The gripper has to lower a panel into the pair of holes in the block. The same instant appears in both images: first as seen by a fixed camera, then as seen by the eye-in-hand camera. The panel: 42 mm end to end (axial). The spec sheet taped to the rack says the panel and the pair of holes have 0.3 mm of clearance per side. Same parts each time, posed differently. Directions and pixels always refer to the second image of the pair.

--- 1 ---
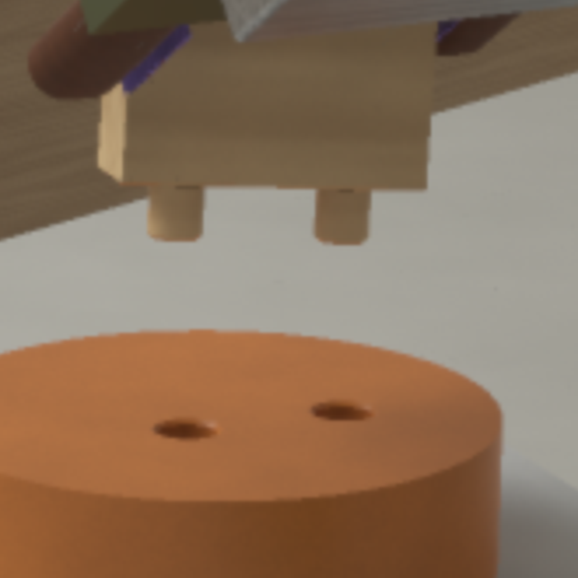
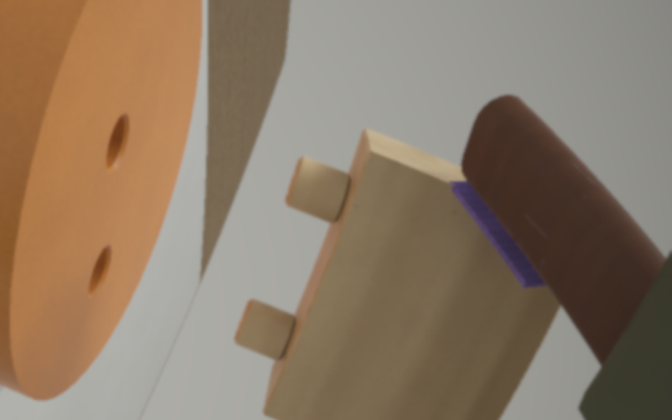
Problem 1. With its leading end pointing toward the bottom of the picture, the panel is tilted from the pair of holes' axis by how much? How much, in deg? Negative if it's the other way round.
-1.6
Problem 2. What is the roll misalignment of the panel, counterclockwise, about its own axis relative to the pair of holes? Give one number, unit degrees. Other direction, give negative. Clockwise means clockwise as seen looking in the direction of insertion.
-10.0
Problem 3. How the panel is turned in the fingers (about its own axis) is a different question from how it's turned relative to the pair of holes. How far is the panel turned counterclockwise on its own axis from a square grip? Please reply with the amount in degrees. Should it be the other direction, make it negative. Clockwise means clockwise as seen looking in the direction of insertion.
-17.6
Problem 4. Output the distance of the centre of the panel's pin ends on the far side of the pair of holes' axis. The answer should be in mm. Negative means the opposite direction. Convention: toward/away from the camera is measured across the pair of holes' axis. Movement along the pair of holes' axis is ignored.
-1
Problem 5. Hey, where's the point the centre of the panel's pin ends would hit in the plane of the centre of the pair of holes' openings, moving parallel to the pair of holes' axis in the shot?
[109, 199]

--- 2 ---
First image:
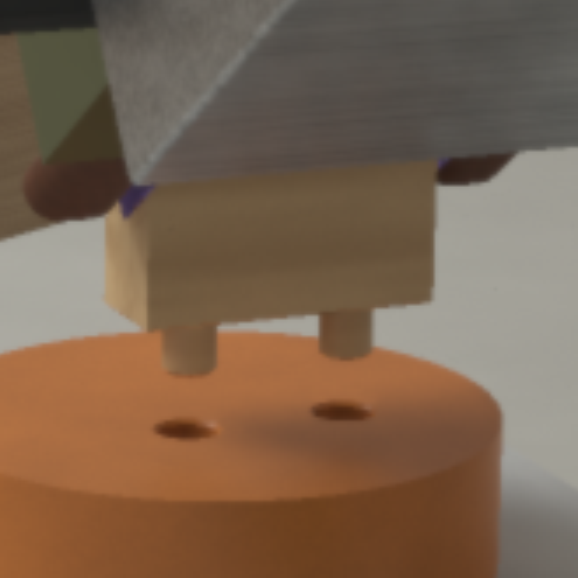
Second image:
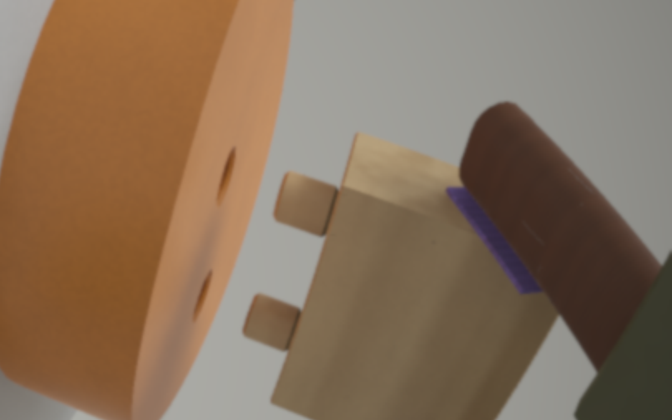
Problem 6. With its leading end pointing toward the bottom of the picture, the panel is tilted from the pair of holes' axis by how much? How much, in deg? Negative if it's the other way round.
0.0
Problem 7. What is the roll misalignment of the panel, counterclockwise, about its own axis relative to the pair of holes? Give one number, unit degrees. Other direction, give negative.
0.0
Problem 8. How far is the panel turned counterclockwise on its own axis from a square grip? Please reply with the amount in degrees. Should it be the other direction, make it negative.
0.0
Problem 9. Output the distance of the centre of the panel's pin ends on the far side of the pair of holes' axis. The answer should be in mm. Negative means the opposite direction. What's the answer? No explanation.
0
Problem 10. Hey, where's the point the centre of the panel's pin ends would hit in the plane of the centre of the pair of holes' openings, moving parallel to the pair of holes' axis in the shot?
[214, 240]
